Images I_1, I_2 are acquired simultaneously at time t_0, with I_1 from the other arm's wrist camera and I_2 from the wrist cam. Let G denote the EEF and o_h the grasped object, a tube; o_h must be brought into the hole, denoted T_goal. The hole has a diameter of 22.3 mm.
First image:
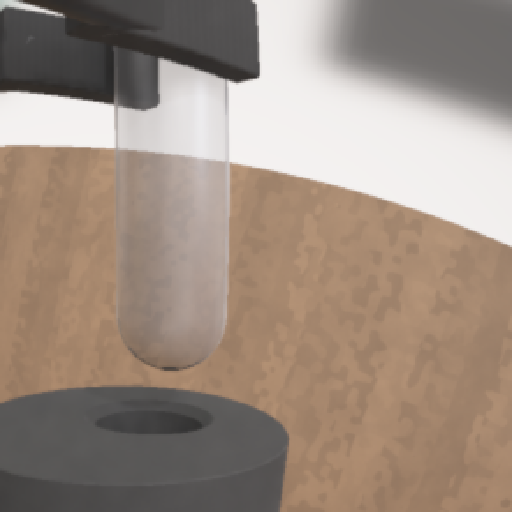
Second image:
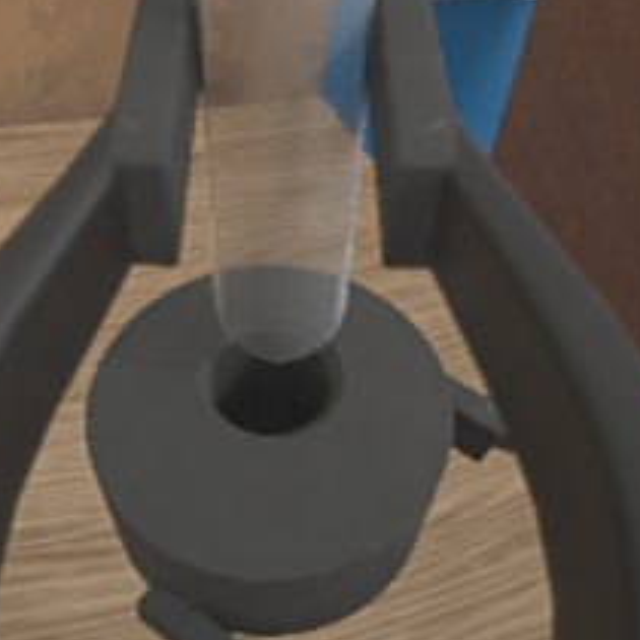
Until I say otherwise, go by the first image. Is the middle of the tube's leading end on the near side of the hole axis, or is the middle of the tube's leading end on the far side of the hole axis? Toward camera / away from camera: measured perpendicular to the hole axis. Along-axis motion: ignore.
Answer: Far side
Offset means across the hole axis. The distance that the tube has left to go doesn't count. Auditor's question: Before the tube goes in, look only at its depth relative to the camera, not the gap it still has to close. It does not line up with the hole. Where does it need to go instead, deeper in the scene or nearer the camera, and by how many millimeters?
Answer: Nearer the camera, 1.3 mm
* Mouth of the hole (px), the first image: (149, 415)
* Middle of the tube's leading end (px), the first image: (170, 368)
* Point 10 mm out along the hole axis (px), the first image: (149, 366)
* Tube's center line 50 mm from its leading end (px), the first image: (171, 121)
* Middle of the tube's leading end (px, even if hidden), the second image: (280, 330)
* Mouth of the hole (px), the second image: (270, 376)
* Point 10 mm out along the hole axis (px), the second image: (270, 347)
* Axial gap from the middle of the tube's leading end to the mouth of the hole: 0.0094 m
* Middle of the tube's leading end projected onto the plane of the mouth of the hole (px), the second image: (279, 358)
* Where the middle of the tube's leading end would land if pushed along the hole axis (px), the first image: (169, 414)
